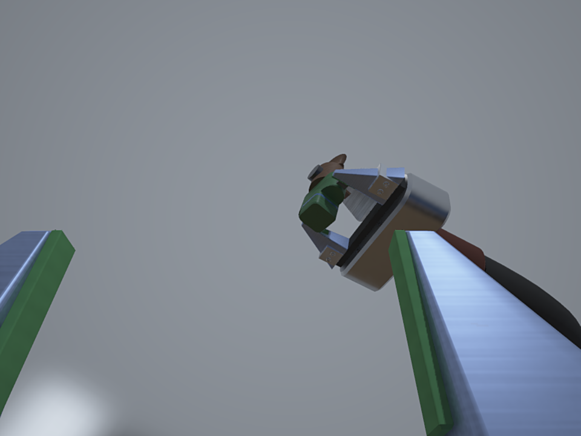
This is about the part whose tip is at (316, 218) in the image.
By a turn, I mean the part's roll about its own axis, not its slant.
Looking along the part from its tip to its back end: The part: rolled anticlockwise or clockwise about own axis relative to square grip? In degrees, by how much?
Clockwise, 13°
